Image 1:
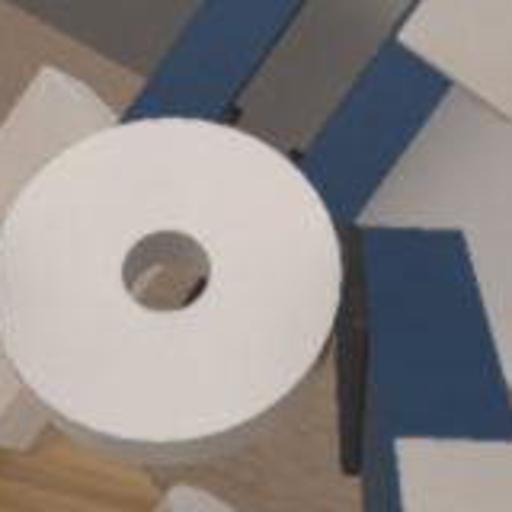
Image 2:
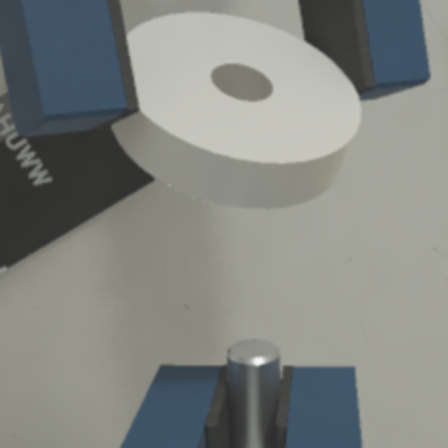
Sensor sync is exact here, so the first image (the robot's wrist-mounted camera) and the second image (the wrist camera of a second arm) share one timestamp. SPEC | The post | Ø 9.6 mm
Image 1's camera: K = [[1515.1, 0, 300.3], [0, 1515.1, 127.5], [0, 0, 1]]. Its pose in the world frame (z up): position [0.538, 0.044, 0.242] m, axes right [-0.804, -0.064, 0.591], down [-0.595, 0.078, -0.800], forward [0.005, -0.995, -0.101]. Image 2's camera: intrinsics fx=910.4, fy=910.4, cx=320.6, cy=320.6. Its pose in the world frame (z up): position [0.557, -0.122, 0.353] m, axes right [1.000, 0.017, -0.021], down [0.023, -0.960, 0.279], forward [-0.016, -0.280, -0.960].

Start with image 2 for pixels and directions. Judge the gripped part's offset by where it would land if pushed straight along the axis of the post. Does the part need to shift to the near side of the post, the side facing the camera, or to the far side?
near
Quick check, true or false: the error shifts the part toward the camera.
False
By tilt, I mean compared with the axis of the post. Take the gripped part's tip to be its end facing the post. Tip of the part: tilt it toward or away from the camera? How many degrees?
Toward, 24°
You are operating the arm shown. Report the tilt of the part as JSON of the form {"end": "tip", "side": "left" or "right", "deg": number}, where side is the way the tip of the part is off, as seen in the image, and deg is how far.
{"end": "tip", "side": "left", "deg": 13}
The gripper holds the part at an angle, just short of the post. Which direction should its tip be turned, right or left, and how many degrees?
Right, 13 degrees
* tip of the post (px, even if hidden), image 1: (191, 232)
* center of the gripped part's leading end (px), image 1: (170, 302)
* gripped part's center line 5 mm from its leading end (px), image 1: (168, 286)
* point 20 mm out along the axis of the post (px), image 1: (183, 238)
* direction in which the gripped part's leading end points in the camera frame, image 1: [-0.02, 0.48, 0.88]
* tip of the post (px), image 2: (253, 348)
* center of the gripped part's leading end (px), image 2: (230, 129)
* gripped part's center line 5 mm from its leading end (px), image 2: (236, 105)
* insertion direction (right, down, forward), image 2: [-0.01, 0.91, 0.41]
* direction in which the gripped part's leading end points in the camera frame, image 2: [-0.27, 0.66, 0.70]
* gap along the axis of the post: 37.8 mm
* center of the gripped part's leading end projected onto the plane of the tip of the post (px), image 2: (235, 334)
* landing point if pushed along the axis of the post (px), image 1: (189, 280)
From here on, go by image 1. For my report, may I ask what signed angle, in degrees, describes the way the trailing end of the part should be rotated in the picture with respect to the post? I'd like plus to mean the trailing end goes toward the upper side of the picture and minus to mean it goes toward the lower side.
-27°
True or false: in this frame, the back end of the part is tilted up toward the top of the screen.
True
